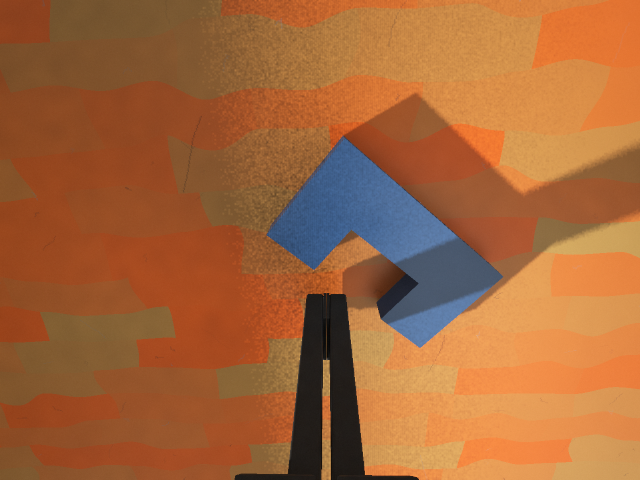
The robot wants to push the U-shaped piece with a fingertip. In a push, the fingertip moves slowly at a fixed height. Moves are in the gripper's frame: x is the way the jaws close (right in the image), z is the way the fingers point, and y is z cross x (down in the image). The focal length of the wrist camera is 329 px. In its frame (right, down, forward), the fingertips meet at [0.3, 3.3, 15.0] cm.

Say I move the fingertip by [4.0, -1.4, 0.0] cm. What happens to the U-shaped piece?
It slides, and turns counterclockwise by about 25° (seen from above).

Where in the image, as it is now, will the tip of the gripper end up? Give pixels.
[416, 285]

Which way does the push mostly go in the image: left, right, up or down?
right

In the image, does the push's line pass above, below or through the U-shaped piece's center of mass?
Below it
